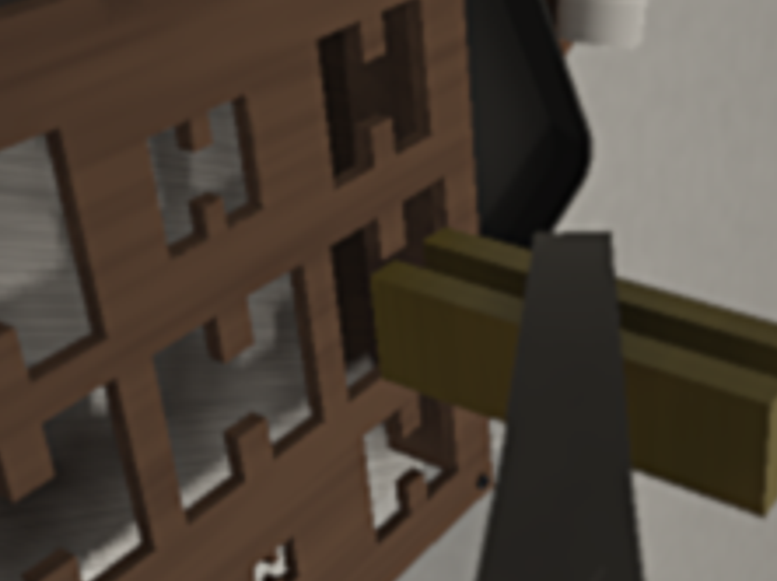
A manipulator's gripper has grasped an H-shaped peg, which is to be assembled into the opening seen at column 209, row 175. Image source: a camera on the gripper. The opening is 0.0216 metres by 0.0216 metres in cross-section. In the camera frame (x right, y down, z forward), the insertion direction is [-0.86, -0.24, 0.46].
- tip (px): [413, 301]
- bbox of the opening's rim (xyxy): [150, 99, 262, 253]
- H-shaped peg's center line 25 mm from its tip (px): [542, 344]
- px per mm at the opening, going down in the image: 6.0
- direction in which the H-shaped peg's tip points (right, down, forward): [-0.85, -0.24, 0.46]
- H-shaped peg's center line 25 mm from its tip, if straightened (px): [543, 343]
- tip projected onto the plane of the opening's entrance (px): [238, 245]
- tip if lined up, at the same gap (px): [390, 228]
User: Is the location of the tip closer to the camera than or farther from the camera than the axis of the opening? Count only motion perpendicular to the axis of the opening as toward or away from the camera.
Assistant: farther
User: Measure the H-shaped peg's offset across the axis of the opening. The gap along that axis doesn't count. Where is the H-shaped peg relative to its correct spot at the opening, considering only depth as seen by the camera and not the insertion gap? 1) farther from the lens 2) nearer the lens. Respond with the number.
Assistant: 1
